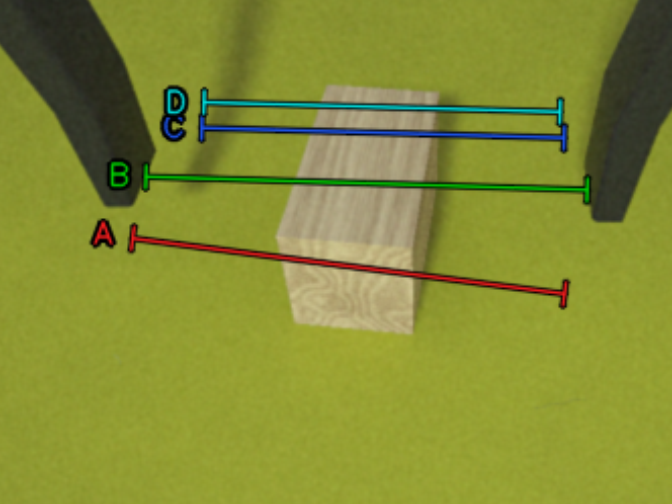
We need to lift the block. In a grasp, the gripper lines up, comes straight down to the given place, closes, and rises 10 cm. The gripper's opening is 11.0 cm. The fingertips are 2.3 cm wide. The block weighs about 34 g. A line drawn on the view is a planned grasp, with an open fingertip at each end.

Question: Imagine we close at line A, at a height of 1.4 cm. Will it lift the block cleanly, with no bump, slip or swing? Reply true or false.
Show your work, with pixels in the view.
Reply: Open fingertips: [132, 238] and [564, 293]
Way in: clear.
The fingers overlap it by 1.7 cm from their tips.
Width at the pads: 3.0 cm
Once gripped, the pads press on it head-on.
Weight: about 34 g
Center of mass: [368, 205], 2.2 cm horizontally from the middle of where it's gripped
The pads can hold that.
Answer: true
